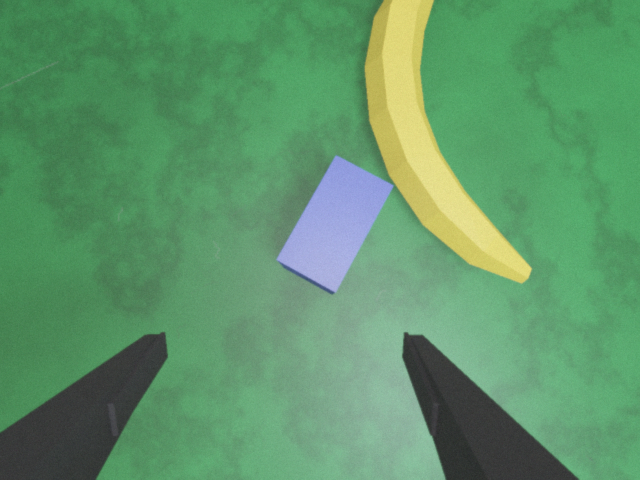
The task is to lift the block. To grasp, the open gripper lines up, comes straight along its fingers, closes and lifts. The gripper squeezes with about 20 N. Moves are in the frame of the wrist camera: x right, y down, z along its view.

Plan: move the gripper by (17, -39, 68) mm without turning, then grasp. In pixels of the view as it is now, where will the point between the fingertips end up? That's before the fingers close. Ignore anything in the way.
(332, 226)

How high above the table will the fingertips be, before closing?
24 mm

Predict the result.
It's held firmly, and lifts cleanly.
